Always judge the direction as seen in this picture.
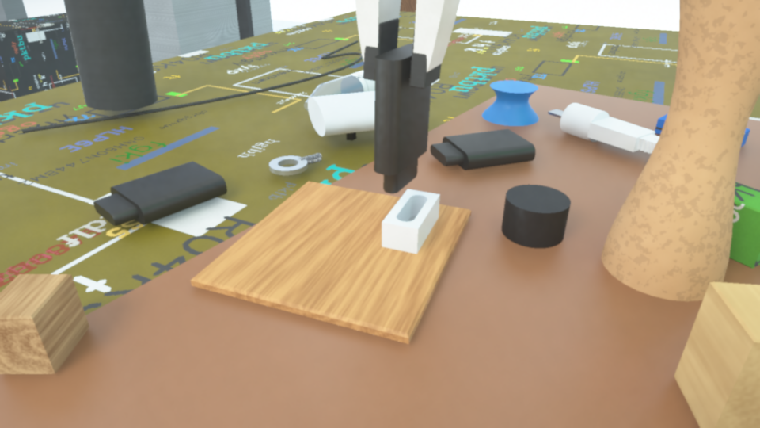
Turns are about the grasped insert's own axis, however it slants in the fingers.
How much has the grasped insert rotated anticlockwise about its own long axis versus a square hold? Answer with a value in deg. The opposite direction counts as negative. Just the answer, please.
-6
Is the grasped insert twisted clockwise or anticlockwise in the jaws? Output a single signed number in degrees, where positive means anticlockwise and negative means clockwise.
-6
